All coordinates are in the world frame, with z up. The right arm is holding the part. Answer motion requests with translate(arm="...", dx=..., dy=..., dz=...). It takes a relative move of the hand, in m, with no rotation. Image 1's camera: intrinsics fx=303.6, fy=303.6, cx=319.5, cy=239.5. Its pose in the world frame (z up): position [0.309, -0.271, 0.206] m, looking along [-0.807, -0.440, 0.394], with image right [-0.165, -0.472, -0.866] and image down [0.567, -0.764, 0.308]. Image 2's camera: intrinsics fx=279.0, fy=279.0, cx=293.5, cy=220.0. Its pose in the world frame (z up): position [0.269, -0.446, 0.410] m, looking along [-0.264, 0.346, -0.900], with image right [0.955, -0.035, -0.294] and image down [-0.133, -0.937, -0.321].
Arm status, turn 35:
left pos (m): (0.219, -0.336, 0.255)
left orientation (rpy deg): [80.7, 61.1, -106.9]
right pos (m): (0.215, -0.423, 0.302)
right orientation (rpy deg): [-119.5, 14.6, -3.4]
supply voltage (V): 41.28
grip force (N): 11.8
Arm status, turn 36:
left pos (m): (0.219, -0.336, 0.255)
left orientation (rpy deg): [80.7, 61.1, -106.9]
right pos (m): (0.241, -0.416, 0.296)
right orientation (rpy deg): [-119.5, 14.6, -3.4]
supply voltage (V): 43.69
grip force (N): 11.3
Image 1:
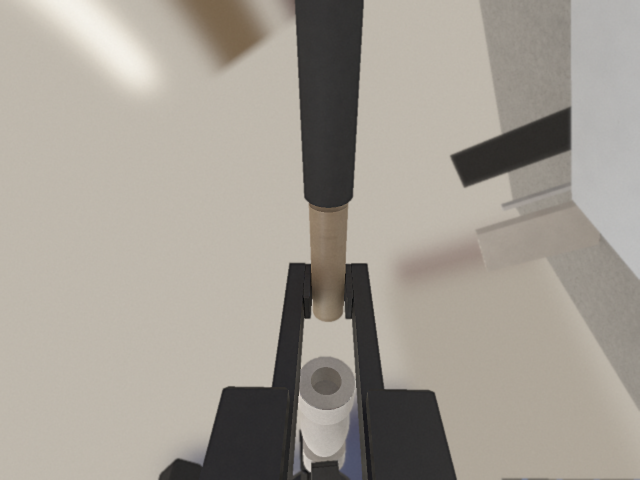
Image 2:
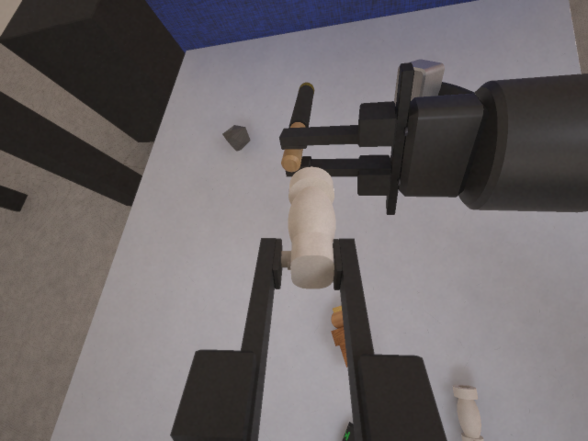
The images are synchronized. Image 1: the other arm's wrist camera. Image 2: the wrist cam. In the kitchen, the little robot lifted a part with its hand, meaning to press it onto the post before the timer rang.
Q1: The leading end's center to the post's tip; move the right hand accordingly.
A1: translate(arm="right", dx=-0.015, dy=0.022, dz=-0.010)
